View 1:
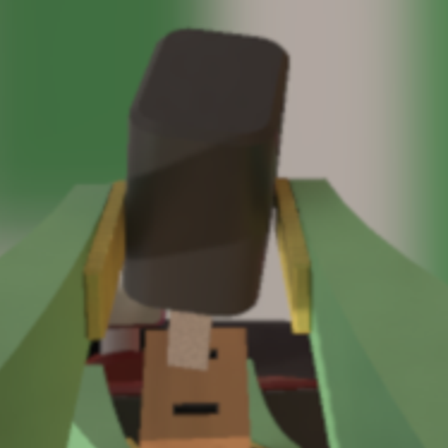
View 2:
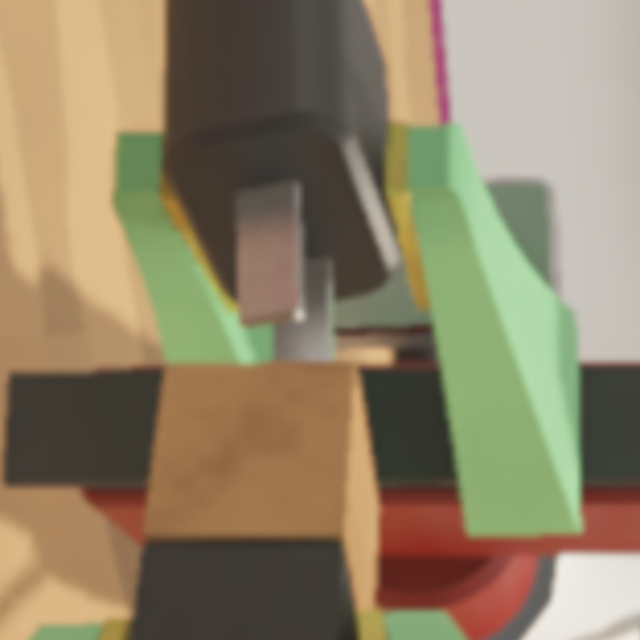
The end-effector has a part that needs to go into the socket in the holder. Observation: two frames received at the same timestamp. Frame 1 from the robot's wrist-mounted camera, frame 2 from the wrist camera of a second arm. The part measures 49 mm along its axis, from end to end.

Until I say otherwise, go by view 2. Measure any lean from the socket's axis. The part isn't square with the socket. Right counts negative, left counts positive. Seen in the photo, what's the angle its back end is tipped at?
5°
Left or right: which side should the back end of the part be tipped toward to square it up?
Right
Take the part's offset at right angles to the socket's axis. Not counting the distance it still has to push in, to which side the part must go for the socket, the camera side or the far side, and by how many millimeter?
To the camera side, 1.9 mm.
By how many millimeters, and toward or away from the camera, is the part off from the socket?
1.9 mm away from the camera.
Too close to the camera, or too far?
Too far.
